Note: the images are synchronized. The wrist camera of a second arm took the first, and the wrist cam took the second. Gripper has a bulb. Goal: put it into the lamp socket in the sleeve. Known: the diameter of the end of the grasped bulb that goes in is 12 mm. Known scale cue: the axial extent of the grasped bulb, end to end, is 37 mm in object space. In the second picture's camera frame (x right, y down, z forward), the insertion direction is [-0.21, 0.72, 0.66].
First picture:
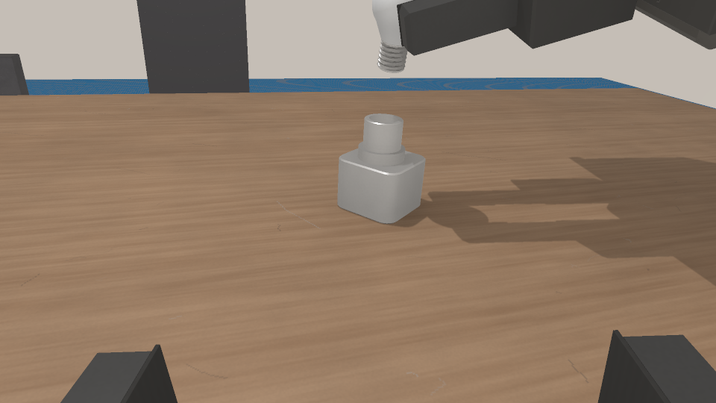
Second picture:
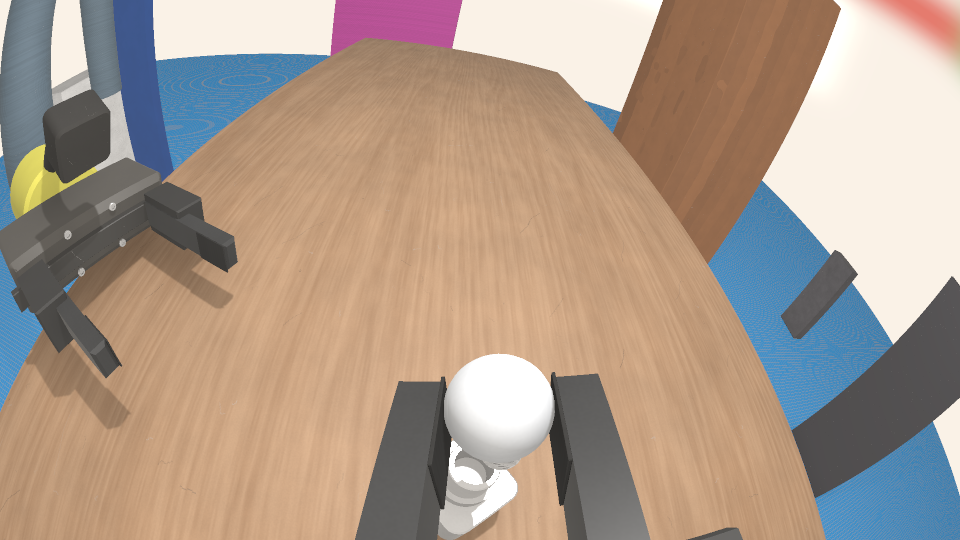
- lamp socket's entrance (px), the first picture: (384, 118)
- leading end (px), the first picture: (390, 67)
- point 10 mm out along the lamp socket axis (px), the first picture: (385, 95)
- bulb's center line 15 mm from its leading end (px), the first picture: (396, 32)
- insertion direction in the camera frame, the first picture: [-0.05, 0.90, 0.43]
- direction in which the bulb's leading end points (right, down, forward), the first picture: [-0.12, 0.75, 0.65]
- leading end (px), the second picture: (501, 450)
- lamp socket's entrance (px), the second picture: (474, 465)
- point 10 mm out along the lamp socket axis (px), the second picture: (481, 455)
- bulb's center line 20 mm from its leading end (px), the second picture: (499, 420)
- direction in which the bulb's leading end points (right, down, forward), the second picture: [0.06, 0.74, 0.67]
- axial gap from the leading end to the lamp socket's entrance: 21.4 mm
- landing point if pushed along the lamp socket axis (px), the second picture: (483, 472)
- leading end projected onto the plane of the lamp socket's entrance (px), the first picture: (386, 116)
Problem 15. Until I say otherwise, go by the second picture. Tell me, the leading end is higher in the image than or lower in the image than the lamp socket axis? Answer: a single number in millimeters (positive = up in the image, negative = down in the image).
-2.2
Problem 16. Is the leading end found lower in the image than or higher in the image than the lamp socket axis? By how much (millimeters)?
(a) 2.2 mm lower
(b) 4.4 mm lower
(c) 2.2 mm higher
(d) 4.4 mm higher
a
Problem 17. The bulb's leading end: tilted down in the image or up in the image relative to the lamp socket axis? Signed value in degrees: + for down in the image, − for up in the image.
1
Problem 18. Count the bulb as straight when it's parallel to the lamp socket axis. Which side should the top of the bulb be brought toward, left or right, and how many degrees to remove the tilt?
Right, 16°
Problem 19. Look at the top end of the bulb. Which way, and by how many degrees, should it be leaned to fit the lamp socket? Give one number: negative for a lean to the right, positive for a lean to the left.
-16°
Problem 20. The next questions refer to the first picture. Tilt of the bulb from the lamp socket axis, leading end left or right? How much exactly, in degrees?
5 deg left
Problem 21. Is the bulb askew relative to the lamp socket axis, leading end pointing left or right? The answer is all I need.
left
